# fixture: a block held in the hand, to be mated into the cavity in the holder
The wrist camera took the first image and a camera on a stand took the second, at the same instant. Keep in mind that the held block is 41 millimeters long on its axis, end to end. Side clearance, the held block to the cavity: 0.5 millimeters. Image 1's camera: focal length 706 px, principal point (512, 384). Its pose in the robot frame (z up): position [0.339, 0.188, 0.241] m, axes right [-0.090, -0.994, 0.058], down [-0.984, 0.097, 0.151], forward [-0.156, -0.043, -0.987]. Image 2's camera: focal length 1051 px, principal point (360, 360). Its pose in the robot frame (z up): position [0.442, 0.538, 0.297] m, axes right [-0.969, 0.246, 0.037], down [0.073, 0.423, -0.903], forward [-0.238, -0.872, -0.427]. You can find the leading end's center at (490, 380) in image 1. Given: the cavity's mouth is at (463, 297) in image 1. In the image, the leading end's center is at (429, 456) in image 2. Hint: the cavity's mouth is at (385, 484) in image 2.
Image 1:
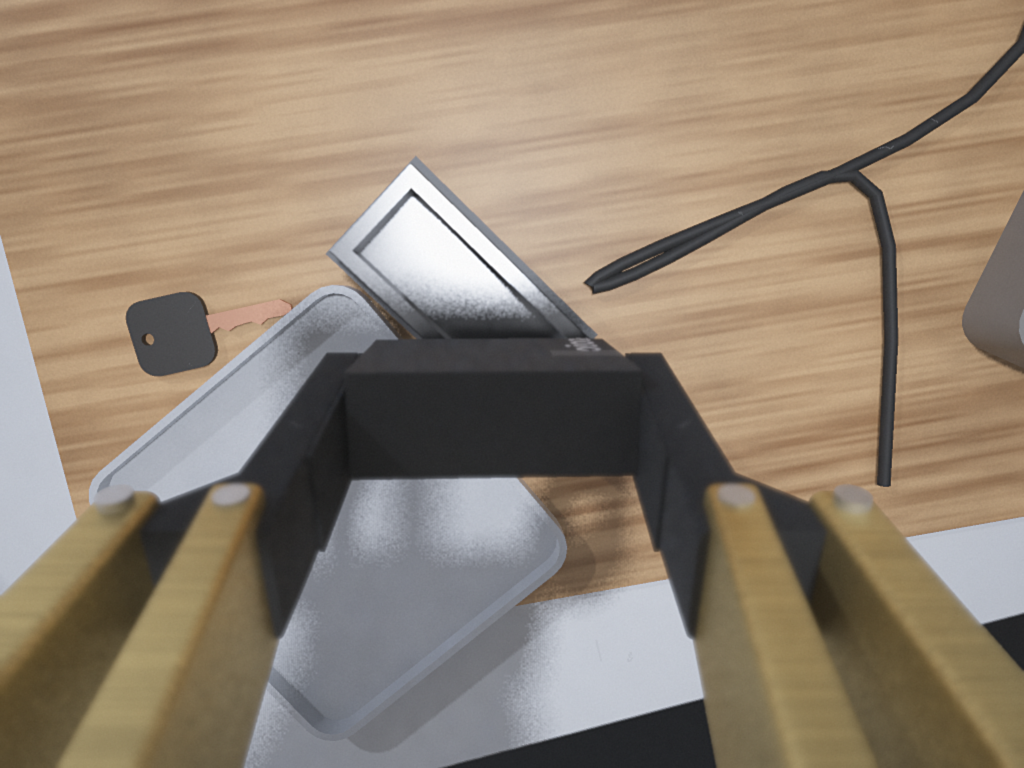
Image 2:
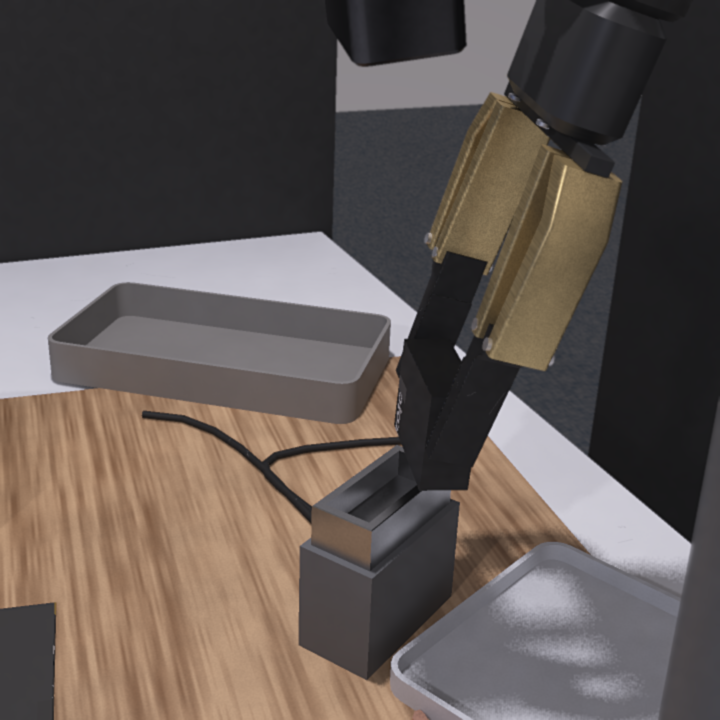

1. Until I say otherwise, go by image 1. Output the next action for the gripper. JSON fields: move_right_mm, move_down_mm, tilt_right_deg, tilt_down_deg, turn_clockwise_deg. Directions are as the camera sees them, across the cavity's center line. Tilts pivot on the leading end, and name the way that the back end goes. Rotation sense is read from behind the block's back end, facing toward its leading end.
{"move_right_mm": -6.1, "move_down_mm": -19.1, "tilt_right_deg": 0, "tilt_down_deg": -3, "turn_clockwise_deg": 44}
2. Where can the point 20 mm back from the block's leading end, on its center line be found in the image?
(492, 399)
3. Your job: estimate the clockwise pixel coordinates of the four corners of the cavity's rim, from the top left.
(411, 186), (571, 341), (512, 402), (351, 250)
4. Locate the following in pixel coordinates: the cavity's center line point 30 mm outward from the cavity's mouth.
(461, 301)
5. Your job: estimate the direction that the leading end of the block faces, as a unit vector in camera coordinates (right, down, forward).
[-0.05, -0.20, 0.98]
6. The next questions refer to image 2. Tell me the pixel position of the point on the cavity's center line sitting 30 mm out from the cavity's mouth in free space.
(388, 419)
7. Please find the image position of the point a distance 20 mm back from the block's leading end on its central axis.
(434, 413)
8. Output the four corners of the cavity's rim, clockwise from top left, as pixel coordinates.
(325, 504), (399, 450), (440, 466), (369, 522)
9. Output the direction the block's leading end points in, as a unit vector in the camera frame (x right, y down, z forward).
[-0.09, 0.90, 0.42]
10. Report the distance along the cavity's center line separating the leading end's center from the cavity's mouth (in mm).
8
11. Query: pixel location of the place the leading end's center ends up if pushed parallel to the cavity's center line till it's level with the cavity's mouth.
(427, 474)
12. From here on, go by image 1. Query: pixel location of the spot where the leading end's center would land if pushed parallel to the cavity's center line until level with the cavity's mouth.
(489, 375)
